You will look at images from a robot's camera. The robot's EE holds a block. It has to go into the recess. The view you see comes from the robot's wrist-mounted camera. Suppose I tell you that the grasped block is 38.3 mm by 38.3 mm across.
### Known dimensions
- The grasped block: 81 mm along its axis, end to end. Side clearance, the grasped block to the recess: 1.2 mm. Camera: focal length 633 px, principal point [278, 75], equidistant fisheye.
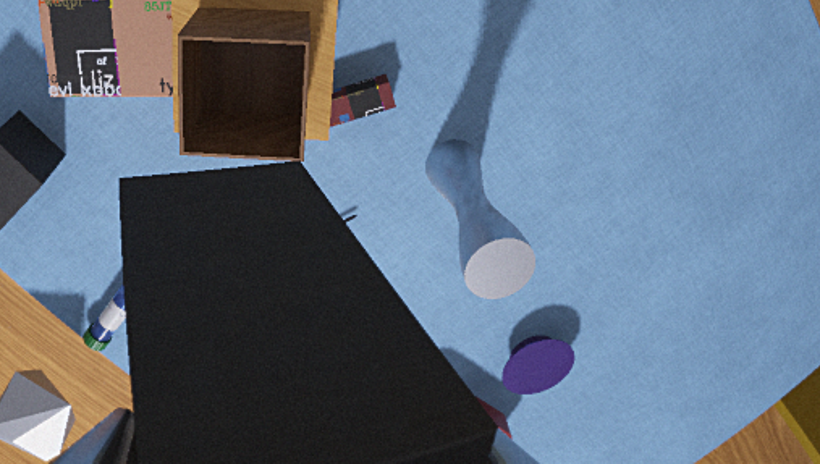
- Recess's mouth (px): [242, 100]
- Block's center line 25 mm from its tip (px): [236, 313]
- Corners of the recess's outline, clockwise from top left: [181, 39], [305, 44], [299, 158], [183, 152]
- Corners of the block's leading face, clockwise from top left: [118, 177], [299, 159], [298, 305], [137, 325]
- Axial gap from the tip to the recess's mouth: 82.1 mm
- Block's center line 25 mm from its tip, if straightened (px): [198, 320]
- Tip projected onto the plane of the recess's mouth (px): [246, 111]
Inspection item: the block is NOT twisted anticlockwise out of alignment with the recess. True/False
False
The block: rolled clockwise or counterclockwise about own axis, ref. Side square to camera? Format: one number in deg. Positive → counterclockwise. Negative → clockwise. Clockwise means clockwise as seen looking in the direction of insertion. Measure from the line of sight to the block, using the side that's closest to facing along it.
-12
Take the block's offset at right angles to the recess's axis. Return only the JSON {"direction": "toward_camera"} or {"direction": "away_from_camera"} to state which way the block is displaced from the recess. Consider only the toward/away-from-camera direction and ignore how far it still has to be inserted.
{"direction": "away_from_camera"}
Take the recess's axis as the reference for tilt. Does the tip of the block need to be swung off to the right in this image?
Yes.
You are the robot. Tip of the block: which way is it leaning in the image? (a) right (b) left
b
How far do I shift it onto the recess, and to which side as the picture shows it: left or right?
2.4 mm to the left
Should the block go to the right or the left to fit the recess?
It should go to the left.
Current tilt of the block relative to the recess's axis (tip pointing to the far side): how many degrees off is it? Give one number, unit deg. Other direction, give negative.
+7
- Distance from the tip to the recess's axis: 4.3 mm
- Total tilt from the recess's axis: 17°
